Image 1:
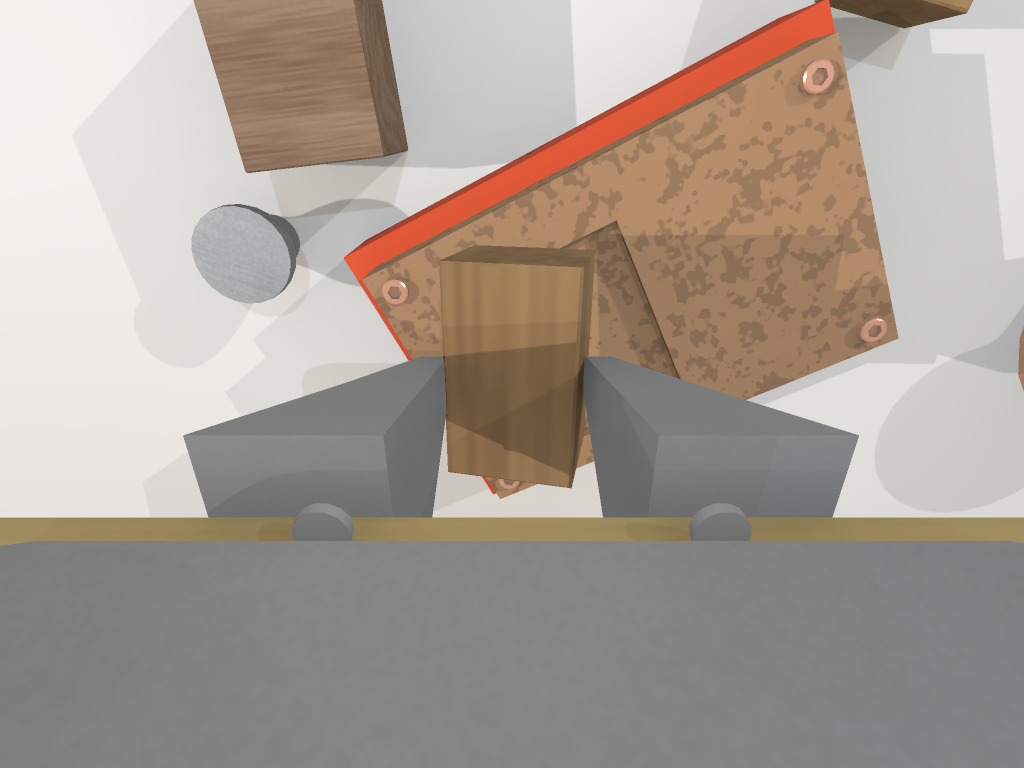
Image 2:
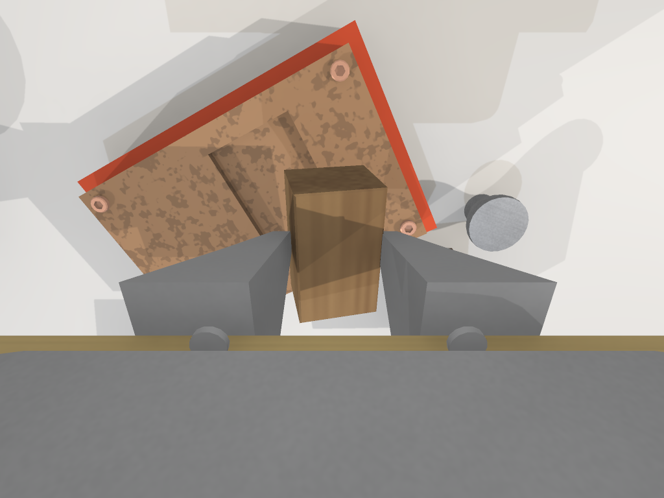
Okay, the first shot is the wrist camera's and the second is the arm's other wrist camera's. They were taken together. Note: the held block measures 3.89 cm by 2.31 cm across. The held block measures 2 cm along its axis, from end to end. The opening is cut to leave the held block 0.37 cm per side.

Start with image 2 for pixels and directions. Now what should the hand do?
Tilt the held block's back end 13.7 degrees left, pivoting on its leading end. Twist it 26.5 degrees counterclockwise, as seen from its back end. Shift the held block 15.8 mm left. Then slide it straight in.
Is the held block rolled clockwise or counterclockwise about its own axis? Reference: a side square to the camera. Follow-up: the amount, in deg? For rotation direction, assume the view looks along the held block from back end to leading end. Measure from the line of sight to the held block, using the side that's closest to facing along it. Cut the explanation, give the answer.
22.8 degrees clockwise
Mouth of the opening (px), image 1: (592, 341)
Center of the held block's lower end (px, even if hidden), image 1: (531, 345)
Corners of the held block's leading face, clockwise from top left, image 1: (477, 247), (592, 252), (581, 435), (480, 424)
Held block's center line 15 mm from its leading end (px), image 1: (515, 370)
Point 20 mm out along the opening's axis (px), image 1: (606, 377)
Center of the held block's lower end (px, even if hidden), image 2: (324, 228)
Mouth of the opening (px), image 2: (282, 195)
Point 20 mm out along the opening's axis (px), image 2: (274, 214)
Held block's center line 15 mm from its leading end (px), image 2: (335, 251)
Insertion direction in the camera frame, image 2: [0.00, -0.44, 0.90]
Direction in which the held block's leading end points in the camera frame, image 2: [-0.23, -0.48, 0.84]
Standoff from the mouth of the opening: 16.8 mm
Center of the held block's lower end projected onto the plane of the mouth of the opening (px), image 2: (325, 210)
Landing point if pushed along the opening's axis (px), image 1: (529, 318)
